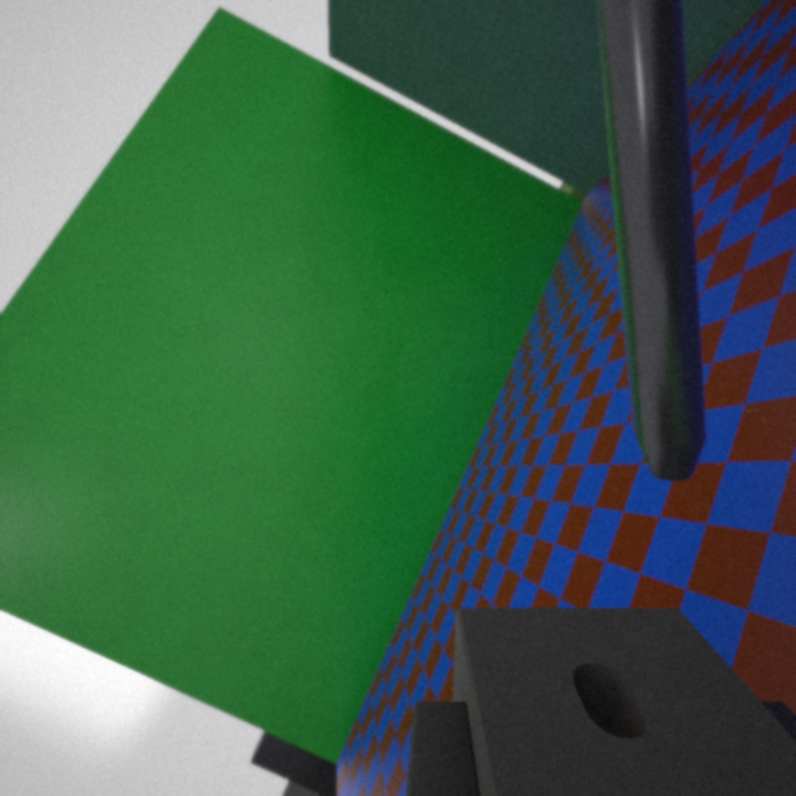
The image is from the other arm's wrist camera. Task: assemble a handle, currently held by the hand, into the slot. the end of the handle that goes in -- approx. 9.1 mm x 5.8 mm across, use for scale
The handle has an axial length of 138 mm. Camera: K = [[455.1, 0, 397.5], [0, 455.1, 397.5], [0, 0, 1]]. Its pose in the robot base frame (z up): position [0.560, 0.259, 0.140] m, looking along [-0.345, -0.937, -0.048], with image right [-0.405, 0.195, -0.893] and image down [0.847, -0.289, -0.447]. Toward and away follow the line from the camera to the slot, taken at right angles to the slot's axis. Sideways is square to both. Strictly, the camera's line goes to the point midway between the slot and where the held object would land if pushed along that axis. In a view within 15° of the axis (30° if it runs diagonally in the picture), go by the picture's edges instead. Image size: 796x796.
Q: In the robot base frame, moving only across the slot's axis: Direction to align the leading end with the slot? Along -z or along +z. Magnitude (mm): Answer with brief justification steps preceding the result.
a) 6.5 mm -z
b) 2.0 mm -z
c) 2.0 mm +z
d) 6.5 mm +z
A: Move right ≈ -2.8 mm, along [-0.07, 0.60, -0.79]
Move to the far side ≈ 0.4 mm, along [-0.66, -0.63, -0.41]
z: -2.8 × -0.79 + 0.4 × -0.41 = 2.0 mm
=> c

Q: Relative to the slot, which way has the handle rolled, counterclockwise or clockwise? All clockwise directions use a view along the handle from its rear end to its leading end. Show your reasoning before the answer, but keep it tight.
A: Across its leading end, its midline runs from [650, 471] to [689, 469]
Matched to the slot, that would run from [652, 473] to [687, 467]
So it's rolled about 20° clockwise
=> clockwise

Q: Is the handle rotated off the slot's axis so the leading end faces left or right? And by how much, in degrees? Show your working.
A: Leading end at [669, 470]
30 mm back along its center line: [646, 153]
If it were straight, that would be at [718, 141]
The difference has a component of 71.0 px left
At about 13.51 px/mm, that's 71.0 / 13.51 = 5.3 mm
Its rear end leans asin(5.3 / 30) = 10° that way, so its leading end points right
=> right, 10°

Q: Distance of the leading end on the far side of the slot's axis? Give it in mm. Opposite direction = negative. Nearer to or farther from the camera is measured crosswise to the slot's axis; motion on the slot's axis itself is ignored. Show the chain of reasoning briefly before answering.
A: Leading end at [669, 470], slot at [608, 697]
Gap along the axis ≈ 29.7 mm
Pushed straight in, it lands at [634, 711]
Its miss has a component of 2.6 px to the near side
Scale that way ≈ 6.52 px/mm
Offset = 2.6 / 6.52 = 0.4 mm
=> -0.4

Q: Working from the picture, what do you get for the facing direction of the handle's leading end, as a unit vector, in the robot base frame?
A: [0.69, -0.41, -0.60]

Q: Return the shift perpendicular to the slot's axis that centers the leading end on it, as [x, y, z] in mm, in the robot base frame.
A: [-0.1, -1.9, 2.1]

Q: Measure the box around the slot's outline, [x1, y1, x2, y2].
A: [572, 663, 648, 738]

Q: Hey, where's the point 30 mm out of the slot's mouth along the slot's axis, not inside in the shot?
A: [639, 460]

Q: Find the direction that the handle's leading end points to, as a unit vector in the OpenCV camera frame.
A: [0.17, 0.97, 0.17]

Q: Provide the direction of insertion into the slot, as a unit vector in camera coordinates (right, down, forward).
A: [0.00, 0.97, 0.23]

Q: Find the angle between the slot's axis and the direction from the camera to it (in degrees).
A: 47°

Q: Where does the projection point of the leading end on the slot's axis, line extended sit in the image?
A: [638, 464]

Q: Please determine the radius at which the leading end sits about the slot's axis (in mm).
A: 2.8 mm
